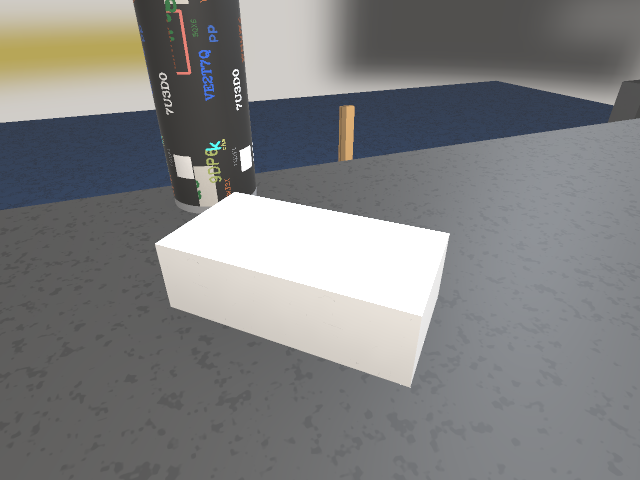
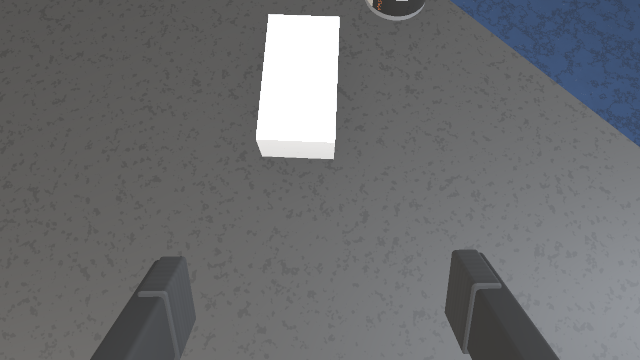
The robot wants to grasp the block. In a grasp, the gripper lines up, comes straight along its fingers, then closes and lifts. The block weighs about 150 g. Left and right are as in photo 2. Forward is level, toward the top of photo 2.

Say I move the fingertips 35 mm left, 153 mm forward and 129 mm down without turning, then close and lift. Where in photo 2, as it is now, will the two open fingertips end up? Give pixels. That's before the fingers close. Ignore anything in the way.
(218, 84) and (327, 82)

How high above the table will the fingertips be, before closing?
15 mm

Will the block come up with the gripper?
No

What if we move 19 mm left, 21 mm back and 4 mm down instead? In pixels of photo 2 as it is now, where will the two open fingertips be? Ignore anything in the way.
(127, 358) and (388, 351)

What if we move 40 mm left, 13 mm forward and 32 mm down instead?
(120, 260) and (321, 255)

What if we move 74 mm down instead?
(237, 295) and (402, 292)

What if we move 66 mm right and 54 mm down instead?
(376, 294) and (558, 290)

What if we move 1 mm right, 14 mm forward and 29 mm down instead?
(220, 256) and (425, 251)

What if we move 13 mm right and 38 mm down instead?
(252, 293) and (452, 288)

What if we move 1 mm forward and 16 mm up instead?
(175, 281) and (463, 274)
